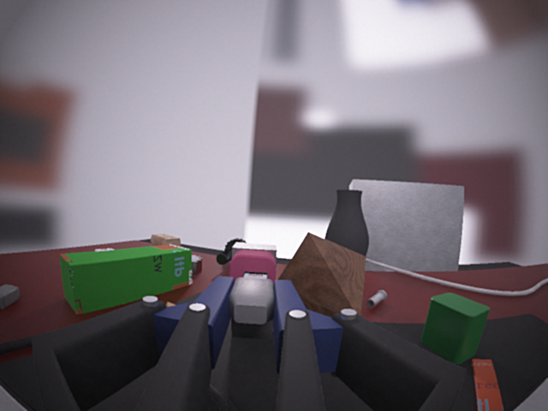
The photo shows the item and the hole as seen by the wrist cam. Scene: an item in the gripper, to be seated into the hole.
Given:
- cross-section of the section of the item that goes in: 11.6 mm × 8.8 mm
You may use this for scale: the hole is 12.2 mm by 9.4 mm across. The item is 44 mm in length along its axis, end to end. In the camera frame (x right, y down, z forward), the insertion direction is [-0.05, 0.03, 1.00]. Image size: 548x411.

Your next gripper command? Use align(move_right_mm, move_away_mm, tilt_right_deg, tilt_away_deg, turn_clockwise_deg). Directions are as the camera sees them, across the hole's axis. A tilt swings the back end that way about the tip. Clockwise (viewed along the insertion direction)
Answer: align(-0.2, 0.2, 0, 0, 0)
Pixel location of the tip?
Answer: (255, 279)
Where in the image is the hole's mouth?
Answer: (255, 278)
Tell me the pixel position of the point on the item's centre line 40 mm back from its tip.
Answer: (250, 310)
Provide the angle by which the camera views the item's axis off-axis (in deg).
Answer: 18 degrees
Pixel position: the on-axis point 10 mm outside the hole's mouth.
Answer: (254, 284)
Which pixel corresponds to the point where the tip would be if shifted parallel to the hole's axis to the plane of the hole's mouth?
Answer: (255, 278)
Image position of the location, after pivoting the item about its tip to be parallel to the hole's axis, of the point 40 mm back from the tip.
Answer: (250, 311)
